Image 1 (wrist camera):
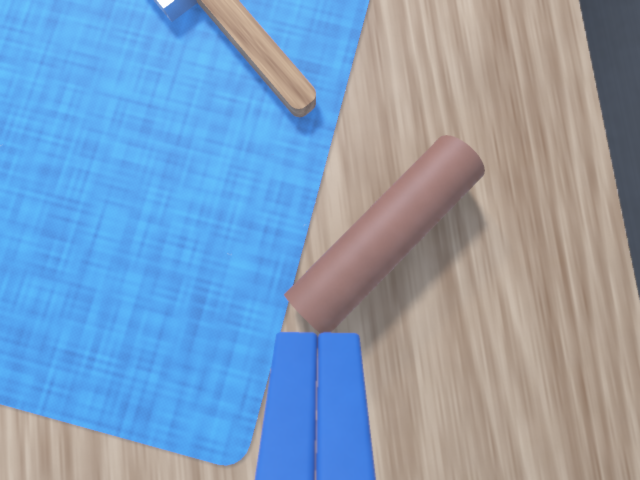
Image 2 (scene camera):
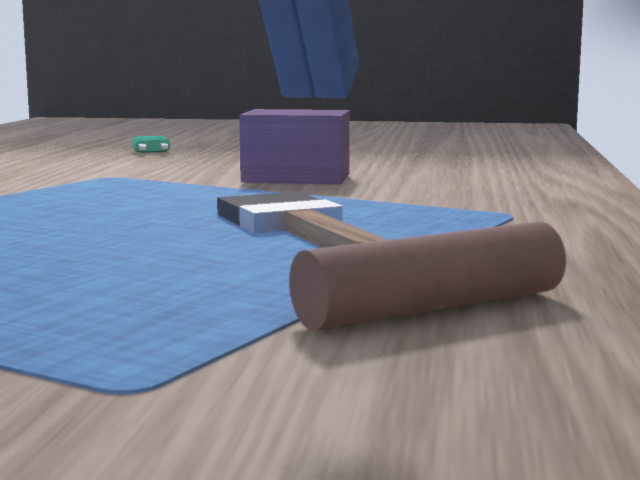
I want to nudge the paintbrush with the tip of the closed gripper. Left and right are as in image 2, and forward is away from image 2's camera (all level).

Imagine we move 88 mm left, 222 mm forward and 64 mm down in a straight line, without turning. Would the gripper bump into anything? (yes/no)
no
